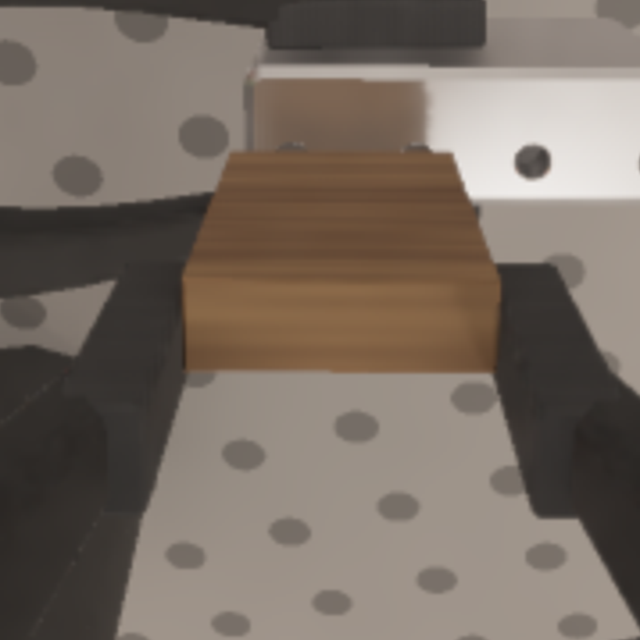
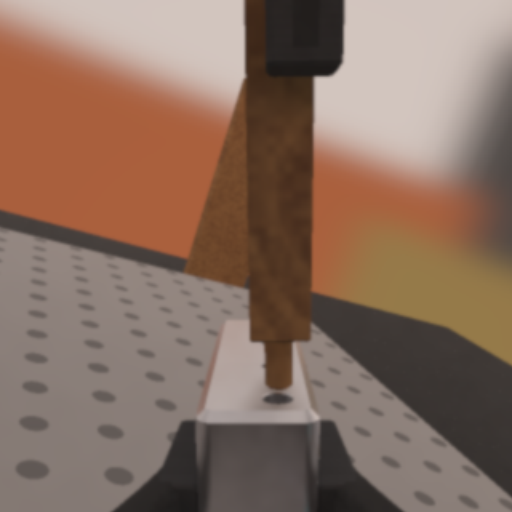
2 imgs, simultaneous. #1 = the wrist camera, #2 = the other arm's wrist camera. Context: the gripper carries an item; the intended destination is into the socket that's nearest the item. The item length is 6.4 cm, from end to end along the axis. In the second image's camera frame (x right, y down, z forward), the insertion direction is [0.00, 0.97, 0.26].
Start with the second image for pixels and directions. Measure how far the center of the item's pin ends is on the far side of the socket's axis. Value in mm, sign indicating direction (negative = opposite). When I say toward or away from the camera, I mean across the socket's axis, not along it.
-2

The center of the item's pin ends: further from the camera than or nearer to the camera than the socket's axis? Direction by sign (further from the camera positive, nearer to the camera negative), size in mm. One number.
-2

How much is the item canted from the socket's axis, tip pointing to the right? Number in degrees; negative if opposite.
1

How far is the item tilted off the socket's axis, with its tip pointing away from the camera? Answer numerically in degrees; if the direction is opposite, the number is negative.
0
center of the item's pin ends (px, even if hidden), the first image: [341, 166]
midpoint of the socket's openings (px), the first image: [353, 161]
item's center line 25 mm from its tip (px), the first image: [341, 214]
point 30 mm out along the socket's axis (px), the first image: [356, 220]
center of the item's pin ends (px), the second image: [276, 369]
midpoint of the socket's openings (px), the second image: [276, 380]
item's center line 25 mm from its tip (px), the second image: [276, 240]
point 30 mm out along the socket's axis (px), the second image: [277, 228]
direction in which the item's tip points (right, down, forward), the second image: [0.01, 0.96, 0.26]
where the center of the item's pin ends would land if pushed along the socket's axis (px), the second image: [276, 383]
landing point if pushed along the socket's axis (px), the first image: [341, 161]

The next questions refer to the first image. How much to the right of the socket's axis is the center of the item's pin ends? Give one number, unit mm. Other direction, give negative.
-2

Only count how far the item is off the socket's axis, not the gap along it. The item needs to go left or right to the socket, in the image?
Right
